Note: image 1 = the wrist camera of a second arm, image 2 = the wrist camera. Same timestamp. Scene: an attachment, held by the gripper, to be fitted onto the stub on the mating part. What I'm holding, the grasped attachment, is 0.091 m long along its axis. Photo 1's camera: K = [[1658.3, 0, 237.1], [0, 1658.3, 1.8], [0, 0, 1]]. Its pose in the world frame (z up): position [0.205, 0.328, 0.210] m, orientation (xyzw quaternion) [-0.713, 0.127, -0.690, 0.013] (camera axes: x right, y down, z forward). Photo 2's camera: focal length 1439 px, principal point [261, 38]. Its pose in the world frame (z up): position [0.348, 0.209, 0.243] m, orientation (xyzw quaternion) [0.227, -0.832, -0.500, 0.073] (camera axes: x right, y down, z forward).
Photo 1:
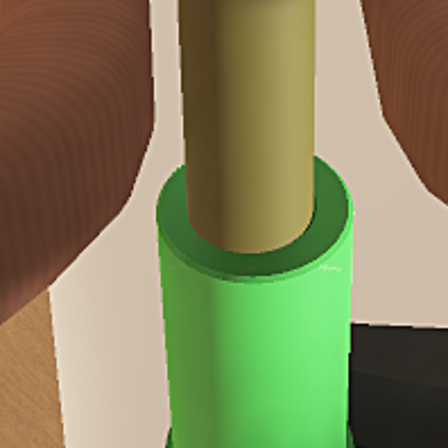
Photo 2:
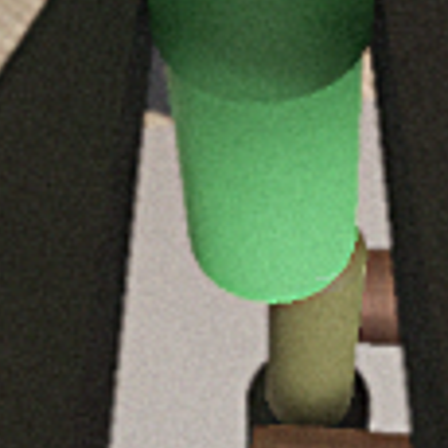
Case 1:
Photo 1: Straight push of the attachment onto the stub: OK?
Not yet. Shift the attachment 3 mm to the near side. Then slide it straight on.
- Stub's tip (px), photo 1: [250, 228]
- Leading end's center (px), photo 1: [254, 205]
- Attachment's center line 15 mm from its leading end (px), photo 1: [257, 359]
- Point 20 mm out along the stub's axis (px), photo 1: [253, 439]
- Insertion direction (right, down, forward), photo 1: [-0.02, -0.80, -0.60]
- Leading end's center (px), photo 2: [272, 229]
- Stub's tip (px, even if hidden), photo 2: [318, 237]
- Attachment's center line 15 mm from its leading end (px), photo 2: [266, 110]
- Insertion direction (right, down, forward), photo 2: [0.00, 0.63, 0.78]
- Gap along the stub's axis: 1 mm
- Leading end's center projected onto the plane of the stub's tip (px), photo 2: [272, 239]
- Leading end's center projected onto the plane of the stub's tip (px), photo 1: [254, 189]
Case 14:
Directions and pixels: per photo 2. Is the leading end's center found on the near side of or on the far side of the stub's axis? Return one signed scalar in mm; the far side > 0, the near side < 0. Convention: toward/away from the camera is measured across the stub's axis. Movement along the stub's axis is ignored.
0
